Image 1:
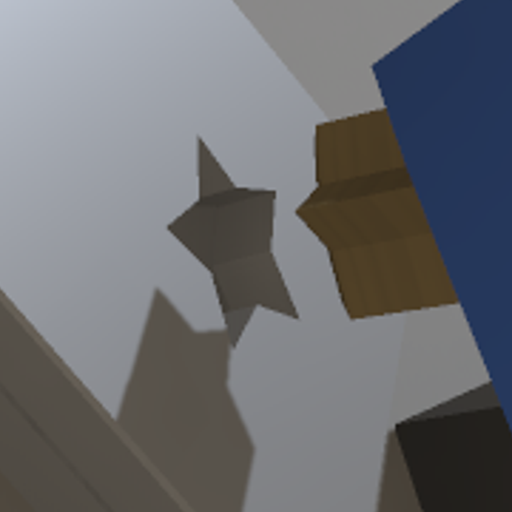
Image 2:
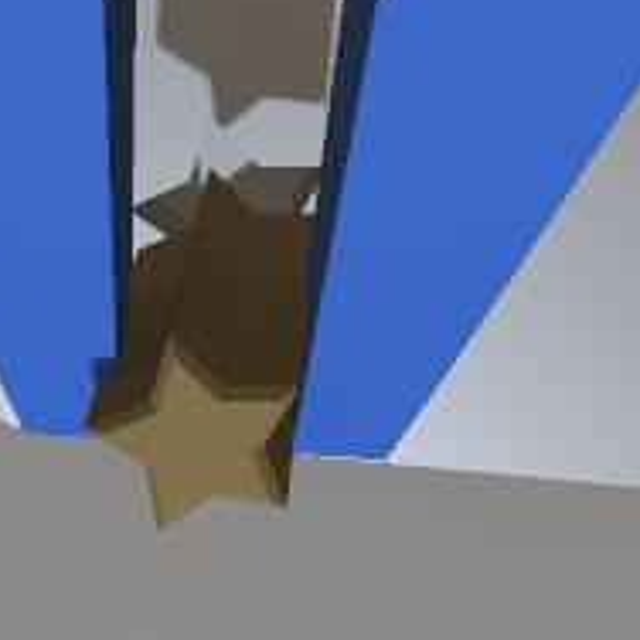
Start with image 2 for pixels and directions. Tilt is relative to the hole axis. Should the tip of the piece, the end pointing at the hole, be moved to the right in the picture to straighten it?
No

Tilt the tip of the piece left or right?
Left

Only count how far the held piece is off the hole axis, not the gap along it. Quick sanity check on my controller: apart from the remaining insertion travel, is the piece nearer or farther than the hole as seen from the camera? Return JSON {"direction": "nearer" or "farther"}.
{"direction": "nearer"}

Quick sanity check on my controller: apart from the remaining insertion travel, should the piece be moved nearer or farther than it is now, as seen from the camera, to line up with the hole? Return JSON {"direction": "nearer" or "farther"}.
{"direction": "farther"}

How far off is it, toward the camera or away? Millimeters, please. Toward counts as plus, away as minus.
+1 mm
